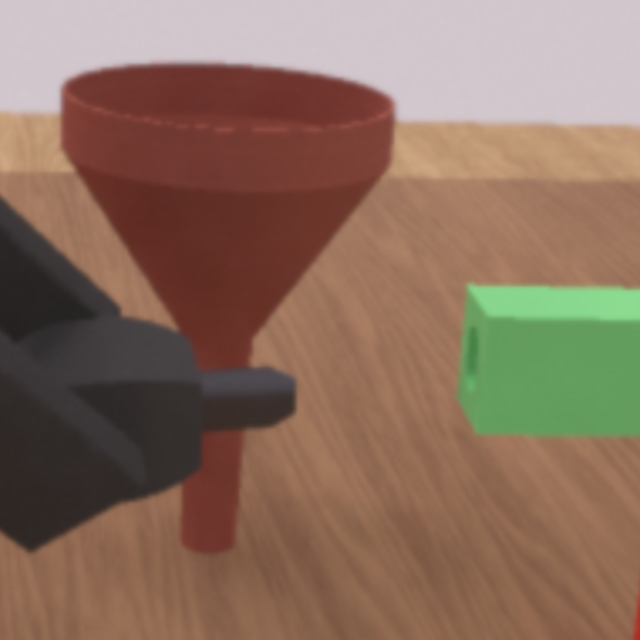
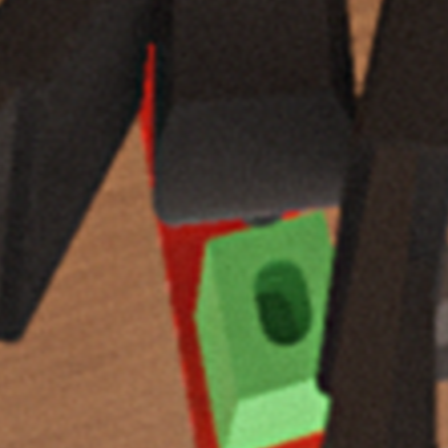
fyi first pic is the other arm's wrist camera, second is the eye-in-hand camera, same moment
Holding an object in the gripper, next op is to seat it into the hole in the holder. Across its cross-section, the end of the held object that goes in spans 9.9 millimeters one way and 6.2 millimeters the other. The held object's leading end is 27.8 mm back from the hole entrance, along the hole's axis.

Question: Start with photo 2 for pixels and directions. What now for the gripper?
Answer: Tilt the object's tail end 6° right, pivoting on its tip. Roll it 10° counterclockwise, as seen from its tail end. Shift the object 5.7 mm right and 2.5 mm to the near side. Then slide it straight in.

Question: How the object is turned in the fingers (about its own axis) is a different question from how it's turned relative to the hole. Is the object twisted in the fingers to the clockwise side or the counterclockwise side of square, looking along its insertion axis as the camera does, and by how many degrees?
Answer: the counterclockwise side, 15 degrees
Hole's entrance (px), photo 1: (471, 358)
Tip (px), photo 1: (293, 395)
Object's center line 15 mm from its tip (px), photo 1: (195, 402)
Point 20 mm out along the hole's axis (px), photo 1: (343, 356)
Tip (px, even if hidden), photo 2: (262, 193)
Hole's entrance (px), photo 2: (282, 301)
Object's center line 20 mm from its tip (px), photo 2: (257, 119)
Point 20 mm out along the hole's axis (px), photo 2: (298, 252)
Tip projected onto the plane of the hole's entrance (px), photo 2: (244, 268)
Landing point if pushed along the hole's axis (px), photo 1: (474, 397)
